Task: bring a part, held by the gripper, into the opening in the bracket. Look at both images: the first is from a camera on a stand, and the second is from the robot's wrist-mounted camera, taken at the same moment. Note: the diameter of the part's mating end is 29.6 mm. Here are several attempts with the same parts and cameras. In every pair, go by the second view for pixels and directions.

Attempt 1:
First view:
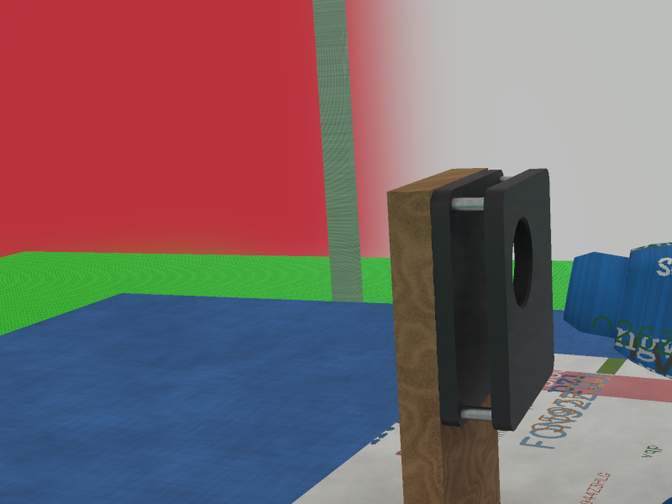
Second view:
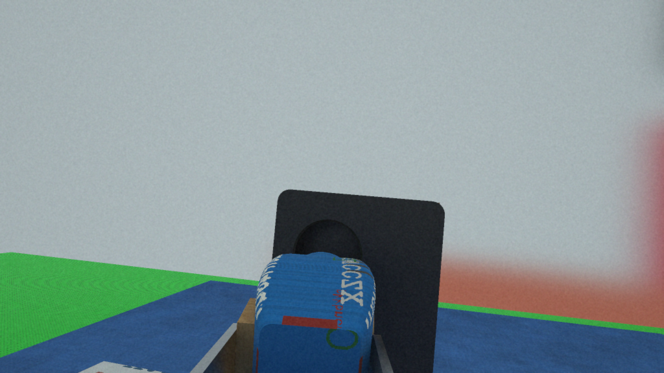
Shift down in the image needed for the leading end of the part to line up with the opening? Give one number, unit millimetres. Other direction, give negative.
-9.5

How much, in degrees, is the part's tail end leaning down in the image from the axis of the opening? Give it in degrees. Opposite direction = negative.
11

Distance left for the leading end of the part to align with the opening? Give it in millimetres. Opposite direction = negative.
-0.2
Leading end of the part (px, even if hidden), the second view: x=322, y=279
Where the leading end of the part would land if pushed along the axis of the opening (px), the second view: x=326, y=274
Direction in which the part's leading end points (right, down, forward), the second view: [0.03, -0.14, 0.99]

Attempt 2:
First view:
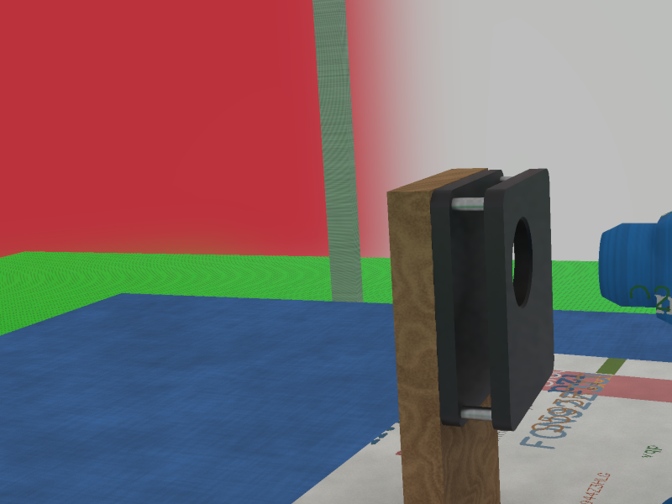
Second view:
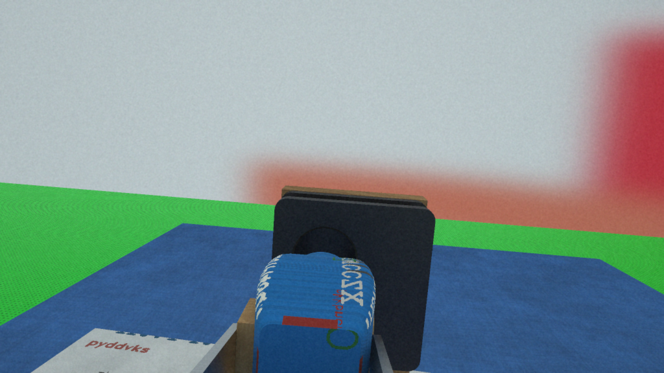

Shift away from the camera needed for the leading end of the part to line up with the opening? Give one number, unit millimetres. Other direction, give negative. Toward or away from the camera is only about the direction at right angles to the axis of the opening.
-0.3

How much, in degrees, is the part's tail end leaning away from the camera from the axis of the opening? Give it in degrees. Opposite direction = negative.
0

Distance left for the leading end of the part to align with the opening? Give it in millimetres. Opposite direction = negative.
0.1
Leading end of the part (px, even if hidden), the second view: x=321, y=279
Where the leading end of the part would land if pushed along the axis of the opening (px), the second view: x=324, y=260
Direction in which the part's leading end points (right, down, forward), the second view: [0.03, -0.14, 0.99]

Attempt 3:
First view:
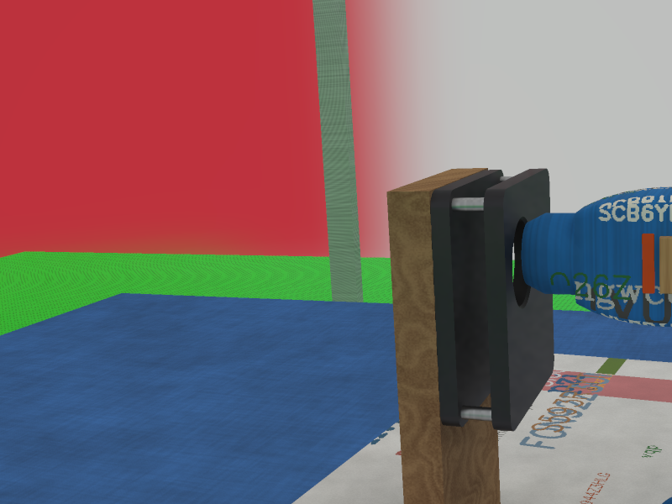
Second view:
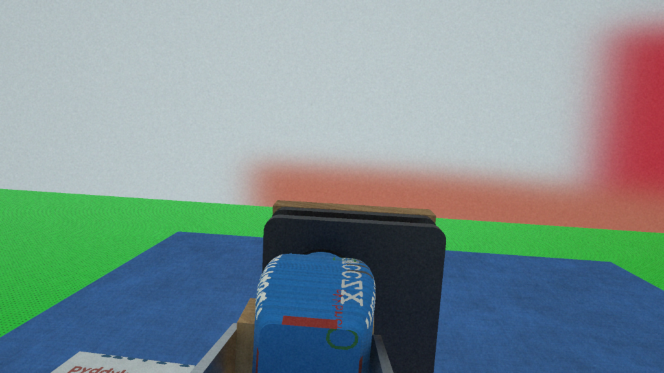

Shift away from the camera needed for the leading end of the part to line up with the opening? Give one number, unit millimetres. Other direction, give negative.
3.5

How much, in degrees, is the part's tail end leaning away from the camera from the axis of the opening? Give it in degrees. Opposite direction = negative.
0
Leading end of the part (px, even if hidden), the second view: x=322, y=279
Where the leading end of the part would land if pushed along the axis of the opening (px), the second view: x=322, y=278
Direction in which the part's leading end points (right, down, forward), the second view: [0.03, -0.14, 0.99]
